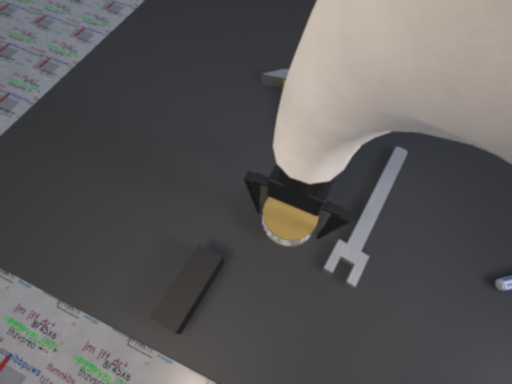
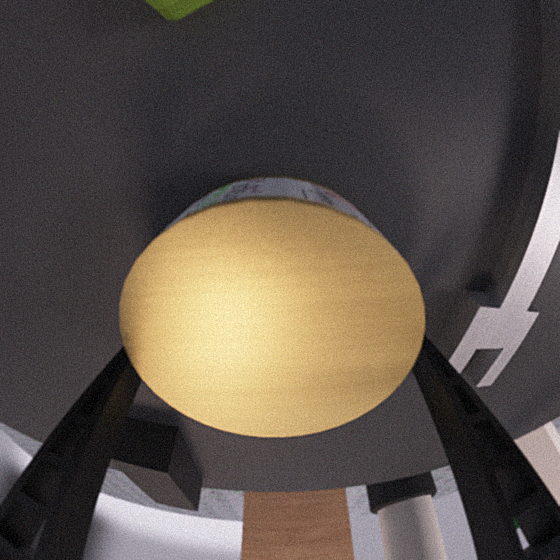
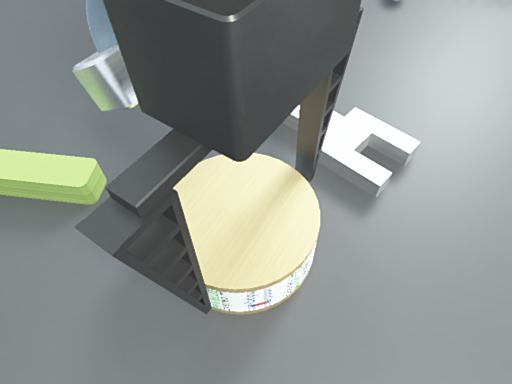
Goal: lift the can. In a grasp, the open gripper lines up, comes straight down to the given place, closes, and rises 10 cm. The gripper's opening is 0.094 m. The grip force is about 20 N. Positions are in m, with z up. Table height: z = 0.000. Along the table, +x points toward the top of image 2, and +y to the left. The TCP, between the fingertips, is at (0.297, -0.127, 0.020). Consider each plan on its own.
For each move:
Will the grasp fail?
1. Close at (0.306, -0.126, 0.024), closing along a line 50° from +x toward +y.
No.
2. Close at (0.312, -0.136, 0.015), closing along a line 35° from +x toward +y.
No.
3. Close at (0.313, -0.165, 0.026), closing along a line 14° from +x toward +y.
Yes.
